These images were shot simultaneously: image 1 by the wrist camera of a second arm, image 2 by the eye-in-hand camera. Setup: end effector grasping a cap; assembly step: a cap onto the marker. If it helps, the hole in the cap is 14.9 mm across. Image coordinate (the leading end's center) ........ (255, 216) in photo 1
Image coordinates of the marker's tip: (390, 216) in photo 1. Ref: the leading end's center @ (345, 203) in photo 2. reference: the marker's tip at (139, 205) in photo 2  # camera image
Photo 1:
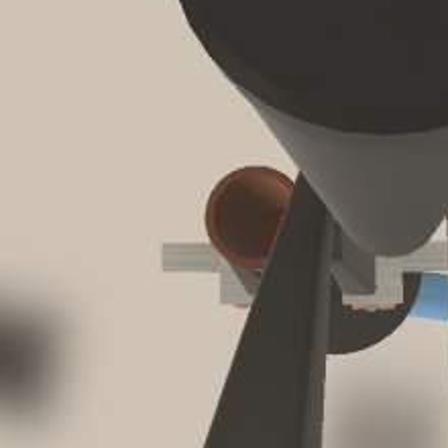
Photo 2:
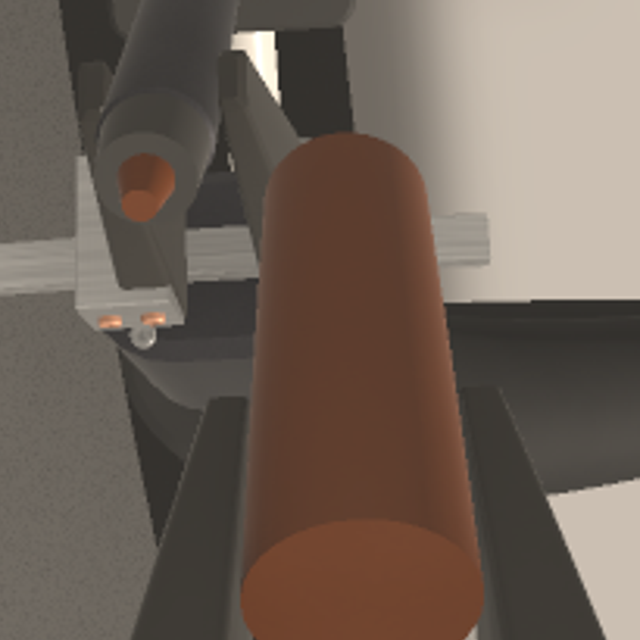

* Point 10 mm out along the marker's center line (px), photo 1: (390, 222)
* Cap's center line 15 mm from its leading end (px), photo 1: (268, 224)
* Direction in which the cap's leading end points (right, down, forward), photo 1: [0.00, -0.16, -0.99]
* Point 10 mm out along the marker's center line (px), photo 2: (128, 253)
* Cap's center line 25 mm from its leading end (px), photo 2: (351, 339)
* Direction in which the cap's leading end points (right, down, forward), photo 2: [-0.04, -0.65, 0.76]
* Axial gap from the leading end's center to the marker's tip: 3 mm
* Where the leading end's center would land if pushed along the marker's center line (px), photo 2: (345, 191)
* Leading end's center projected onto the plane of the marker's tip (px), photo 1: (252, 215)

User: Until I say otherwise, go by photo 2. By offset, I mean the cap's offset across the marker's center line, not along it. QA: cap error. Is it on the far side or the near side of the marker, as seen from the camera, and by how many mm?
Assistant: Near side, 4 mm

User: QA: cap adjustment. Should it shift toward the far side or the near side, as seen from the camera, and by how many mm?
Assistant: Far side, 4 mm
